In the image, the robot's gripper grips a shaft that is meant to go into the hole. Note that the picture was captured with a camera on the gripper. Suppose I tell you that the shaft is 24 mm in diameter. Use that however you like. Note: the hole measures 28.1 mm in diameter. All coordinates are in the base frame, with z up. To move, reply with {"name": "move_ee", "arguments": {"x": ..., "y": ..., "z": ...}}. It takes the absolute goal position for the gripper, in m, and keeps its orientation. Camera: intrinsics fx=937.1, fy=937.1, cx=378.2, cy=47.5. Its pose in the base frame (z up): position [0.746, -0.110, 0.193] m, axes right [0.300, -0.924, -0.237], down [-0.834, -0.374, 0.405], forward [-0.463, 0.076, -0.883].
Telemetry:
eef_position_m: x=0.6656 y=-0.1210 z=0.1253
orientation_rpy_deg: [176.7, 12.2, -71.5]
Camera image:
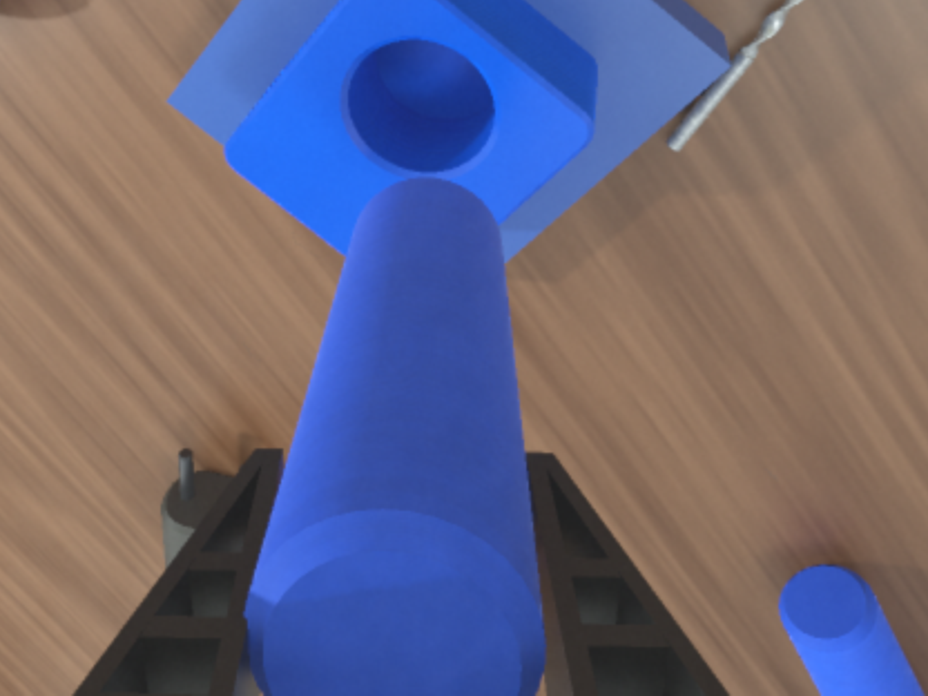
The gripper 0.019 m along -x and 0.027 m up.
{"name": "move_ee", "arguments": {"x": 0.6466, "y": -0.1210, "z": 0.1523}}
